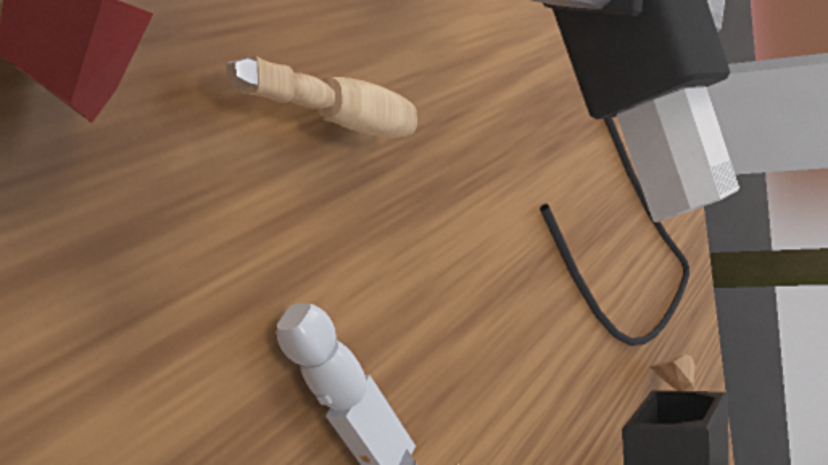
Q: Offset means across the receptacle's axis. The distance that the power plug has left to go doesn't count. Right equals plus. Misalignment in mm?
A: 4 mm
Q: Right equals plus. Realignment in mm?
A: -4 mm
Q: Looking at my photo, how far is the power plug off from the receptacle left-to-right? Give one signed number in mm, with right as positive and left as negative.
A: +4 mm
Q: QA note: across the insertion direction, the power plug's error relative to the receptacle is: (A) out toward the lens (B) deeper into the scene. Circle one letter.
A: A
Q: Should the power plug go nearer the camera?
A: No
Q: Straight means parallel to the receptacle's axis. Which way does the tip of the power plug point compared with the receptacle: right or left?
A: Right
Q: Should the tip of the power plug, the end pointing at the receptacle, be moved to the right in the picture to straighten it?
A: No
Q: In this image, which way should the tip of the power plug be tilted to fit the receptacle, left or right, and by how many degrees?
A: Left, 17.0 degrees
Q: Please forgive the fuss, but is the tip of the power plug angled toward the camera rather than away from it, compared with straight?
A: Yes
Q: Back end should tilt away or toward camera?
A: toward
